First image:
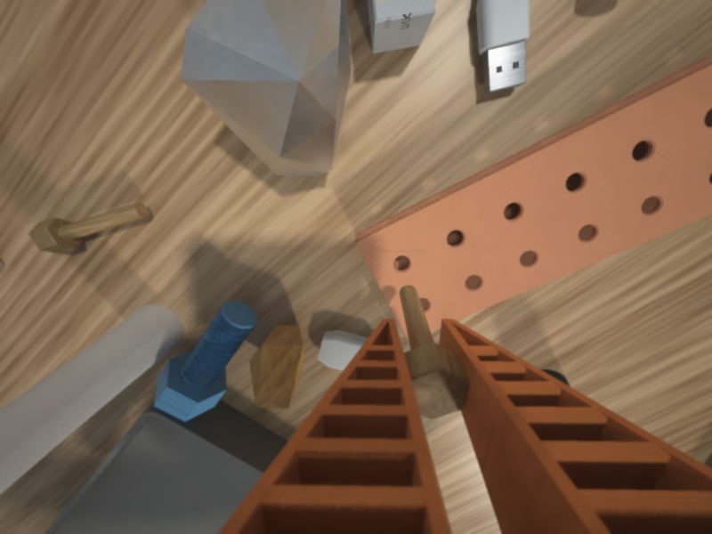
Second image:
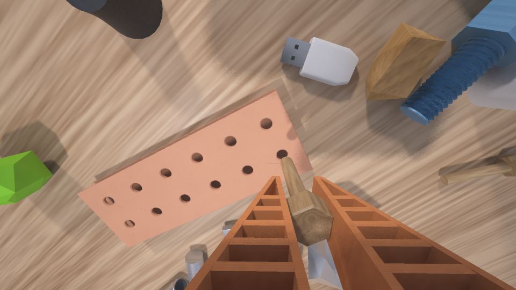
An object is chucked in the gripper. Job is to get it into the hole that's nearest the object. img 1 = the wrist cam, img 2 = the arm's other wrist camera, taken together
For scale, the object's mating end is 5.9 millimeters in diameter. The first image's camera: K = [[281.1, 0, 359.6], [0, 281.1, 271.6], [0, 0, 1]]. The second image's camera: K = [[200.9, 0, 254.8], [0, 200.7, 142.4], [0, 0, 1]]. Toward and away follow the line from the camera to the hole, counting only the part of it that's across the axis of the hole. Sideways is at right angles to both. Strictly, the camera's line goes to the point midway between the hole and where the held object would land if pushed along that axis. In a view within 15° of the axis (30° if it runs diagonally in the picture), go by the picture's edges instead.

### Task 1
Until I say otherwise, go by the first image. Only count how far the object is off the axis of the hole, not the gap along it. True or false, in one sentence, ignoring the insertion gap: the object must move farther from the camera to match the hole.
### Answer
False, it must not move farther from the camera.
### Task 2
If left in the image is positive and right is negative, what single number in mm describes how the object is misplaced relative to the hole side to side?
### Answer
+1.3 mm
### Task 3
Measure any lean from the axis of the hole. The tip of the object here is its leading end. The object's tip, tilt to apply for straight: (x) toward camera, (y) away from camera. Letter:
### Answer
y
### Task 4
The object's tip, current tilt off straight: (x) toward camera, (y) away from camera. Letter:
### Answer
x
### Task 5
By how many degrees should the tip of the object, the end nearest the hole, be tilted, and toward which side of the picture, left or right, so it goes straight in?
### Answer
2° to the left
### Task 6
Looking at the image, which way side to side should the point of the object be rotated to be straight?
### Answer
Left
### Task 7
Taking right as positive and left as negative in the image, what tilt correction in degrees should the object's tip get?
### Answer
-2°
